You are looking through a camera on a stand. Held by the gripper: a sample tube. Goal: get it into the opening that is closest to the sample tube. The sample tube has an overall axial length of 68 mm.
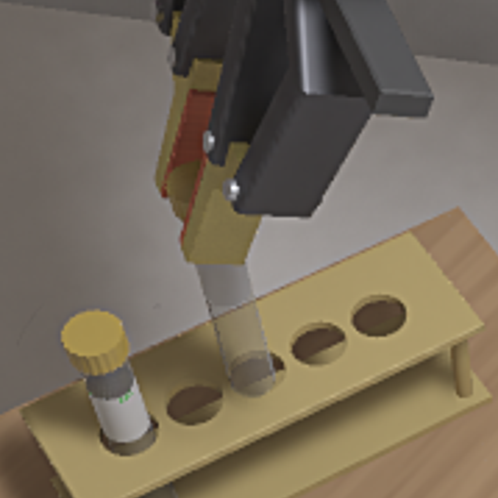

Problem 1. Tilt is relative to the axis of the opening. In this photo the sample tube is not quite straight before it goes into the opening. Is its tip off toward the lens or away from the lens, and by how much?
Toward the lens, 2°

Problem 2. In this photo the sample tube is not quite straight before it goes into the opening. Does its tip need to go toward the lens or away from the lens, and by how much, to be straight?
Away from the lens, 2°

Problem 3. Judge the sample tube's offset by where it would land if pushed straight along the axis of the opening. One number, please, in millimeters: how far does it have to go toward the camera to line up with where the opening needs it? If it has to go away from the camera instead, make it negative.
-4.1 mm

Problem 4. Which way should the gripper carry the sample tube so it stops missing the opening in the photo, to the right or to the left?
It should carry it to the right.

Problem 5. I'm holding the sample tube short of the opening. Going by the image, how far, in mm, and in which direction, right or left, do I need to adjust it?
1.4 mm, right

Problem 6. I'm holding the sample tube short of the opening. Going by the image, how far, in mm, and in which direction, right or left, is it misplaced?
1.4 mm, left
